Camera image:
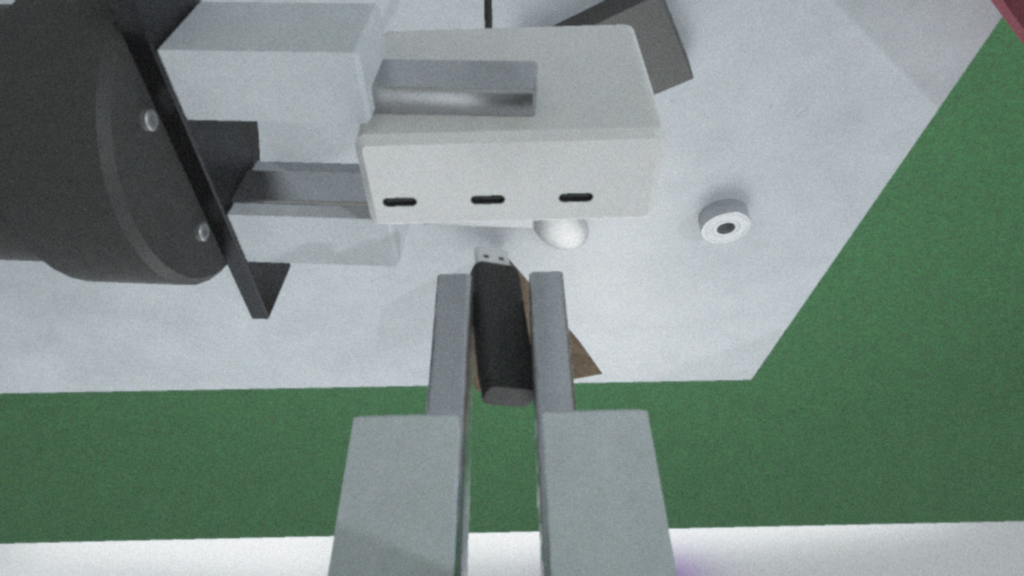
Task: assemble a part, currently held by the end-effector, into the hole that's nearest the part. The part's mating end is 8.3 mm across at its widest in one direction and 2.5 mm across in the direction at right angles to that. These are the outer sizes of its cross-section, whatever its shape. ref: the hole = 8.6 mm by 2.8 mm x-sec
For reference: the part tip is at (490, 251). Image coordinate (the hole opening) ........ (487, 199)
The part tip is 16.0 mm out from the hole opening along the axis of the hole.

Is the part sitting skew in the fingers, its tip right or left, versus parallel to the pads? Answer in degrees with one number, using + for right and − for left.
-5
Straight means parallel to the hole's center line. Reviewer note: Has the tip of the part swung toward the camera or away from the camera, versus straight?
The tip has swung 2° toward the camera.
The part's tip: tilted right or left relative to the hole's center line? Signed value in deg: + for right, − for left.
-5
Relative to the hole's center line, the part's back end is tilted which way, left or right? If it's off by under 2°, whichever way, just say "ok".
right
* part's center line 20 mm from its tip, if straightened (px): (490, 315)
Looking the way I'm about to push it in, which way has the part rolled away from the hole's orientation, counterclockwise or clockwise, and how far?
Clockwise, 20°.
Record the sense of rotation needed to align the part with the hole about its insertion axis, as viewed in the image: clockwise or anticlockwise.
anticlockwise
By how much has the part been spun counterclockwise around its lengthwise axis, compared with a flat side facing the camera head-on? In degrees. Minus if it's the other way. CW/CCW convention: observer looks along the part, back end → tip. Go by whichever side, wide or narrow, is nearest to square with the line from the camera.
-23
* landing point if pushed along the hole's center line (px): (491, 207)
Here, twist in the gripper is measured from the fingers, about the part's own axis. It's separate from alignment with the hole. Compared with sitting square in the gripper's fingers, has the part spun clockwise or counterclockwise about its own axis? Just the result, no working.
clockwise
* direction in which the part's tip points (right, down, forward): [-0.11, -0.75, 0.66]
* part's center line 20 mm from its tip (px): (499, 317)
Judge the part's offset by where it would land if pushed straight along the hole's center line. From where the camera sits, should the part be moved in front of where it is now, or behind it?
in front
